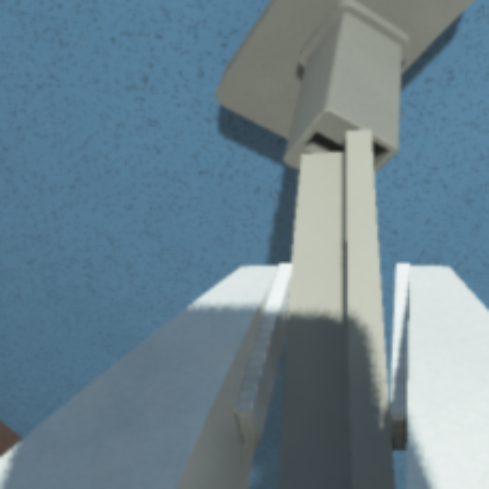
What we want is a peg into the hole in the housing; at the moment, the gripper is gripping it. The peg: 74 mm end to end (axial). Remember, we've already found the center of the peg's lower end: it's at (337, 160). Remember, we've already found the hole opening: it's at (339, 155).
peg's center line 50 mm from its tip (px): (336, 369)

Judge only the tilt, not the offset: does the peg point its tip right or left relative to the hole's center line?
left

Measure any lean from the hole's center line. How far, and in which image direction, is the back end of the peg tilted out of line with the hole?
3.5° to the right

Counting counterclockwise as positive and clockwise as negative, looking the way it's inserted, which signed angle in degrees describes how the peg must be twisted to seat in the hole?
-37.9°

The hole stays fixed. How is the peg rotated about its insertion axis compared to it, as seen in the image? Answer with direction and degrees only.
counterclockwise 37.9 degrees
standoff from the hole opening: 2.7 mm

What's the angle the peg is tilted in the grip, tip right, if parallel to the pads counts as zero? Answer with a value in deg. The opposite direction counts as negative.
-5.0
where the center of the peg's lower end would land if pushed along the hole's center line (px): (339, 151)

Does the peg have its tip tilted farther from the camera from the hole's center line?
yes

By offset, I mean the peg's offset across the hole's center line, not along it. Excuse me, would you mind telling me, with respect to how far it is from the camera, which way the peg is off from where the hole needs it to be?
Too near the camera
